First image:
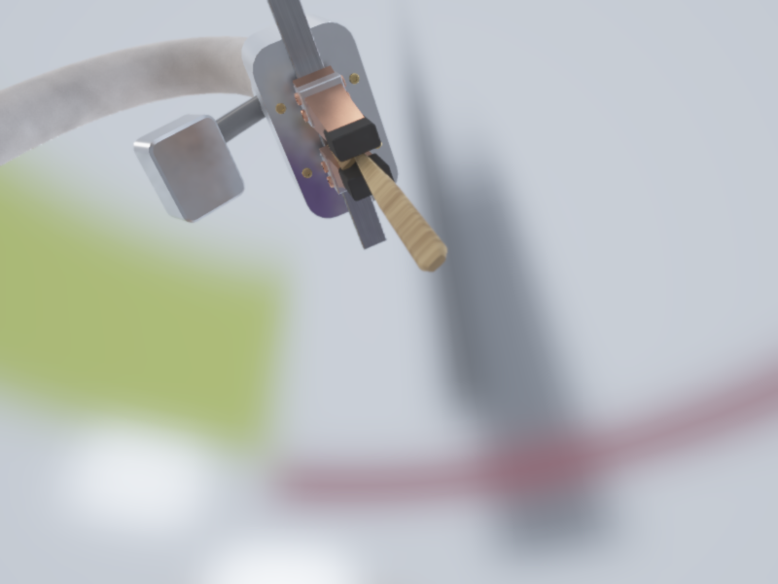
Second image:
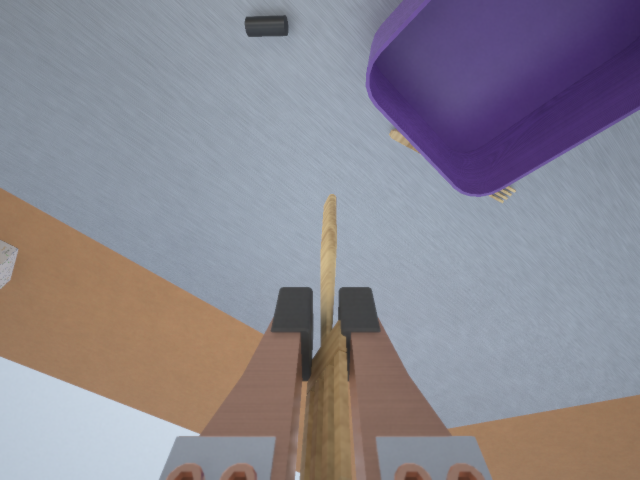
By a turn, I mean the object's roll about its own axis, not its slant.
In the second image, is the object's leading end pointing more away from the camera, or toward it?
away

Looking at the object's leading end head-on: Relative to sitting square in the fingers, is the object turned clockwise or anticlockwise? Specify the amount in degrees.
26° anticlockwise

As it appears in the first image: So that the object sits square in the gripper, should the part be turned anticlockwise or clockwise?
clockwise

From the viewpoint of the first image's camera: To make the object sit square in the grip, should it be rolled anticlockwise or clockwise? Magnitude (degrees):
26° clockwise
